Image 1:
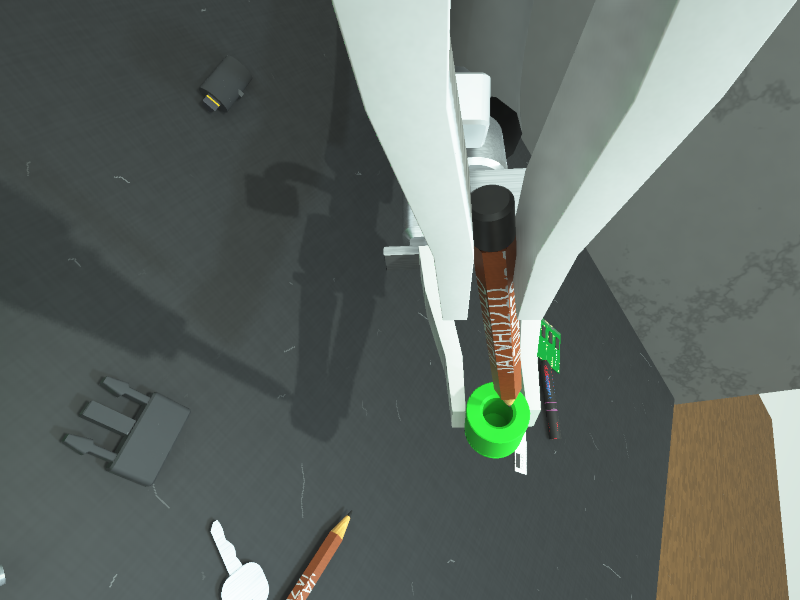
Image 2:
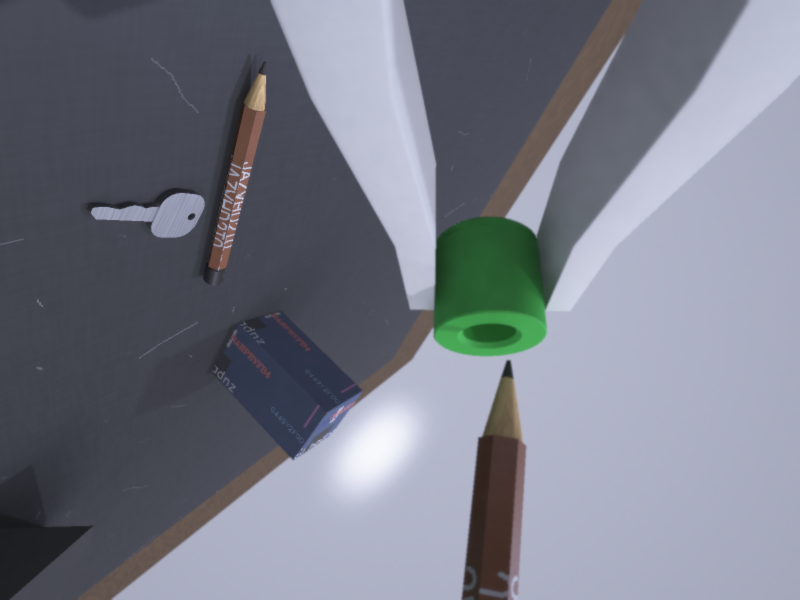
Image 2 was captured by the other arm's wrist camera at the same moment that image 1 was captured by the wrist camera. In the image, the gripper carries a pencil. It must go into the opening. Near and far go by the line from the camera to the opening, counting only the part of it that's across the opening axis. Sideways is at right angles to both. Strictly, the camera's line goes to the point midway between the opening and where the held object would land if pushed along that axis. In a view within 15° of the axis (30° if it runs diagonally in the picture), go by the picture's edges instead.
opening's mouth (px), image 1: (498, 411)
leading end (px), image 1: (509, 405)
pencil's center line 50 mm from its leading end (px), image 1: (504, 352)
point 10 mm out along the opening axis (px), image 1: (500, 403)
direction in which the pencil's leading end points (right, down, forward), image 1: [0.22, 0.52, 0.82]
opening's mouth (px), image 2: (489, 336)
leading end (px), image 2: (508, 360)
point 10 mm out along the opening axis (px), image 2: (491, 377)
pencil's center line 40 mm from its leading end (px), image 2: (493, 551)
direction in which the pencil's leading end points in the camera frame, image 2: [0.18, -0.87, 0.46]
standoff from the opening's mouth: 6 mm
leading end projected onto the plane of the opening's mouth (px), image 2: (507, 336)
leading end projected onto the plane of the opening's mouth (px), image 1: (507, 410)

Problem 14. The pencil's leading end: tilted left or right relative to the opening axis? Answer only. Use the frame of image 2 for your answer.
right

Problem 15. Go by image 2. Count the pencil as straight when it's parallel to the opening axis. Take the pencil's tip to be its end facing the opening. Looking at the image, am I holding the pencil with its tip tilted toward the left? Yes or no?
No

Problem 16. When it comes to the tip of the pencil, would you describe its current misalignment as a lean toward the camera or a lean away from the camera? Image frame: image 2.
Away

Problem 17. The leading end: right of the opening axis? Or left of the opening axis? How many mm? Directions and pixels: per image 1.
right, 4 mm
